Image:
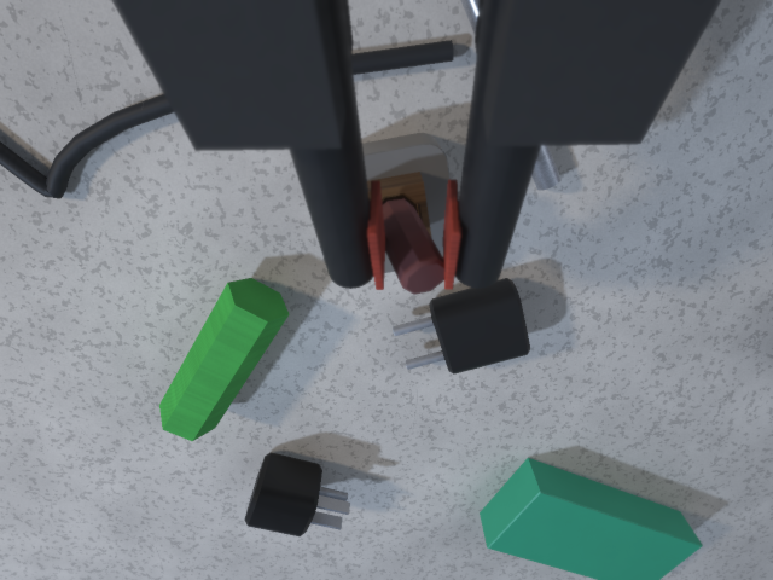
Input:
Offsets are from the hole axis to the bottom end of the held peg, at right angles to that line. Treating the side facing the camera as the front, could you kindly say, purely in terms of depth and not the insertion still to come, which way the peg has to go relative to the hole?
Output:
Toward the back
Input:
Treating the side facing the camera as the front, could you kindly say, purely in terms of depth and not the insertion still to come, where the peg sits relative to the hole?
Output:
In front of it
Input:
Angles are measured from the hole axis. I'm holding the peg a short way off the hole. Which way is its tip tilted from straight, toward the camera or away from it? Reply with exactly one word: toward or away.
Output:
toward
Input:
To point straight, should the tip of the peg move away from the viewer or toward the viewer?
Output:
away
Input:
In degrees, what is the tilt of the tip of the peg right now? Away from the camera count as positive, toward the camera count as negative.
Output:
-24°
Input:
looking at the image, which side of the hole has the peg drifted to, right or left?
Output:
left
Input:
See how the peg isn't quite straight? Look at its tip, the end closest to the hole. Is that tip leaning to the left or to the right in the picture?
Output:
Left
